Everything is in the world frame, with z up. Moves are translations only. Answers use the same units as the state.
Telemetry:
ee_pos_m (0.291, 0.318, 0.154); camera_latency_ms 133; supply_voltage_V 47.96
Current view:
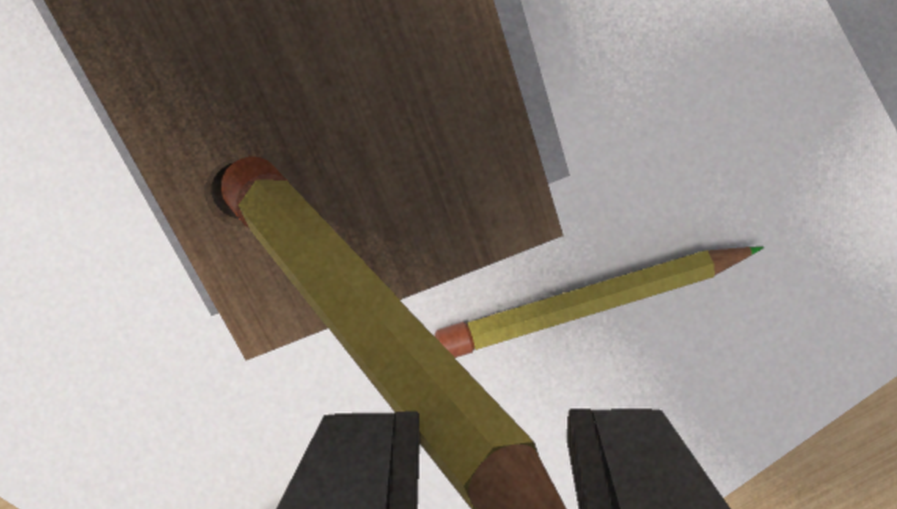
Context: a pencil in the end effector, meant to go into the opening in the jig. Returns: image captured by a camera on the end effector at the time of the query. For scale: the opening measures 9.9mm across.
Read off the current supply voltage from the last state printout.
47.96 V
